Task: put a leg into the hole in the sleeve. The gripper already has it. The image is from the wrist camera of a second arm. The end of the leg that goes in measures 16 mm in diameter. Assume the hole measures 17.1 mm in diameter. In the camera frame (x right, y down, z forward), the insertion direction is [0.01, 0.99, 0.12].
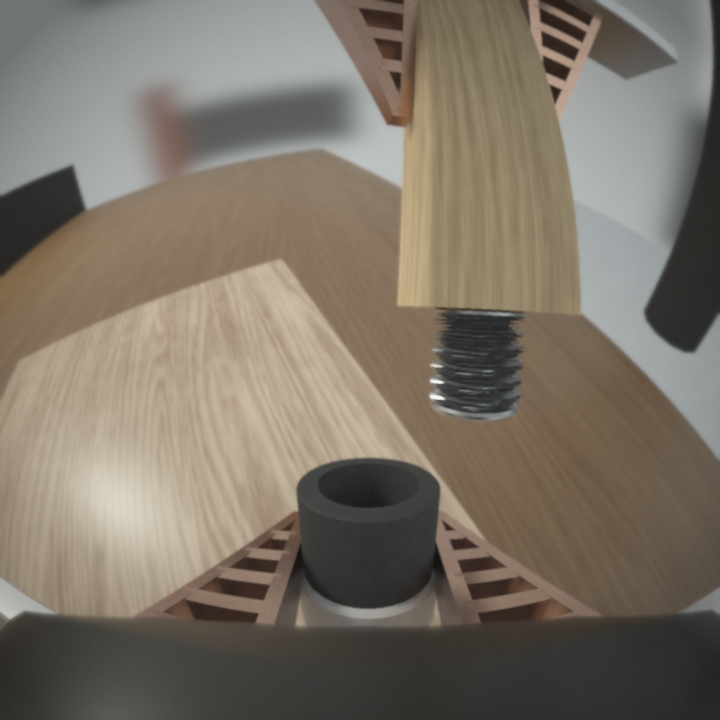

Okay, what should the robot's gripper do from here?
Swing the leg's tail end 4° farther from the camera, pivoting on its leading end. Shift the leg 17.4 mm left and 6.1 mm closer to the camera. Then guide it straight in.
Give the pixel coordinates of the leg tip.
[474, 407]
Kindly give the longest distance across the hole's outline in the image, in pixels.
103
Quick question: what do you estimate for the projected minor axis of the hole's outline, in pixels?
44
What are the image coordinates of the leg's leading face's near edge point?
[480, 421]
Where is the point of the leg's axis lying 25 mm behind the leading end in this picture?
[480, 259]
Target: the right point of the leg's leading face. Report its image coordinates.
[514, 409]
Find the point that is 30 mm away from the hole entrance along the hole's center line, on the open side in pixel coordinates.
[367, 297]
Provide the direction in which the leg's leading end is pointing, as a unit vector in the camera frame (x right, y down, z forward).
[-0.01, 0.98, 0.18]
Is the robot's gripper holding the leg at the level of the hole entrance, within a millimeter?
No
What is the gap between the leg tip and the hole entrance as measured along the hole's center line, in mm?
11.9
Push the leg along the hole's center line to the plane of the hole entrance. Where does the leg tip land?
[469, 471]
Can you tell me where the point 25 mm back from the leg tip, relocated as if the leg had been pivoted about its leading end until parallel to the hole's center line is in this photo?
[475, 260]
